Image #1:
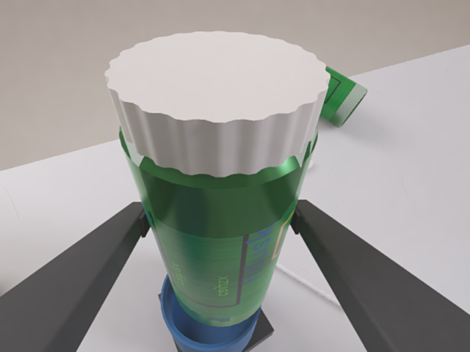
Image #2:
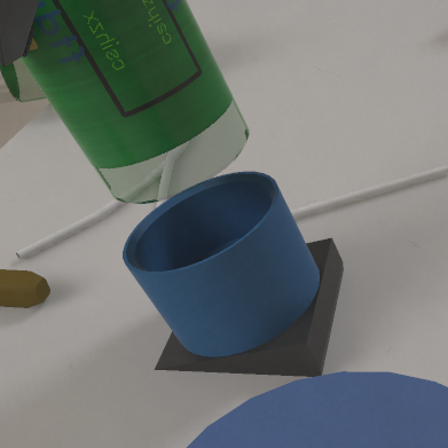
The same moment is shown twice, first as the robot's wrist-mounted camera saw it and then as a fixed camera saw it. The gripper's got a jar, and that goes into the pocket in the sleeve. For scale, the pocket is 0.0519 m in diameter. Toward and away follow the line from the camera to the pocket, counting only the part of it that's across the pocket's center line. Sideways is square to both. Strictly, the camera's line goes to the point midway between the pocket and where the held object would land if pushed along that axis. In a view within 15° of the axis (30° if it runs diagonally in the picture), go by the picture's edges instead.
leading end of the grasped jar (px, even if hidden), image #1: (221, 274)
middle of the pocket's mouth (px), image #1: (211, 290)
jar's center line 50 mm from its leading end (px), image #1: (221, 219)
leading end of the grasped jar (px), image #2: (183, 163)
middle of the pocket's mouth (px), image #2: (200, 218)
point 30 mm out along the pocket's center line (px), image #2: (156, 144)
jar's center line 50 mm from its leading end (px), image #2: (100, 19)
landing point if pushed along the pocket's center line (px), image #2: (209, 208)
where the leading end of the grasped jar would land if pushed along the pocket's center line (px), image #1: (221, 288)
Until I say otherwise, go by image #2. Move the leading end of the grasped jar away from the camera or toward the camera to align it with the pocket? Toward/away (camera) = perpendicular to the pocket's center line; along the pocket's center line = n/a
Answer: toward
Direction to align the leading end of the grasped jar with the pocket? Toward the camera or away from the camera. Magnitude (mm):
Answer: toward, 3.8 mm
